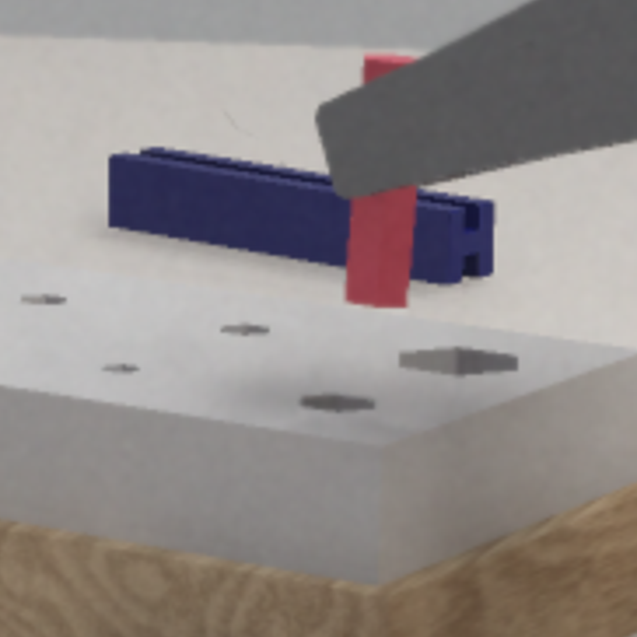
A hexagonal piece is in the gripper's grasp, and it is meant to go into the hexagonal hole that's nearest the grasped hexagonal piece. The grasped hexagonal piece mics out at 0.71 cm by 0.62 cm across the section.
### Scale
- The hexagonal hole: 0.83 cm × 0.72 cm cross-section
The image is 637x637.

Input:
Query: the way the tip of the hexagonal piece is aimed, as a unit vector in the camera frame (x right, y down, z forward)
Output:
[-0.06, 0.98, 0.19]

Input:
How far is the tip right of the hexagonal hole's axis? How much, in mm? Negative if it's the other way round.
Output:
3

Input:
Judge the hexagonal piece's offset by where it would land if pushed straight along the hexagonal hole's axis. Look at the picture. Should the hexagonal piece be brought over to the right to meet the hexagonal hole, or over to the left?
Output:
left

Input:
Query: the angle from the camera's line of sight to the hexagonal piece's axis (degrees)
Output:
81

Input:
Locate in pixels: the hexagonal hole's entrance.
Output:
[338, 402]

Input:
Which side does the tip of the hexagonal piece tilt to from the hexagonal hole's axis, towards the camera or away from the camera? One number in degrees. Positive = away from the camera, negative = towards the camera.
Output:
-3

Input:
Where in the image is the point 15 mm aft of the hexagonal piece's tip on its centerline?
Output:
[388, 151]

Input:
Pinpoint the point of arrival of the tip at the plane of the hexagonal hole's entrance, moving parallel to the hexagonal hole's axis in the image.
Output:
[372, 408]

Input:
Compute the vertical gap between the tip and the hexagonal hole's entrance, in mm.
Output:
11

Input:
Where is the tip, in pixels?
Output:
[375, 302]

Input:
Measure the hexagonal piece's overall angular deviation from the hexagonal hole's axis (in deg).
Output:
4
